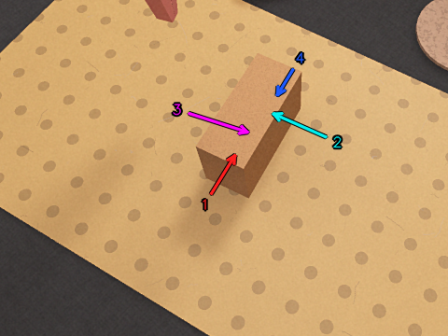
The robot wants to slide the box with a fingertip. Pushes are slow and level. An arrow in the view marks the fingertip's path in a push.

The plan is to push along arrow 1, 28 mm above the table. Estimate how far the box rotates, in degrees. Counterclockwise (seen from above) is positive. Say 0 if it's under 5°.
0
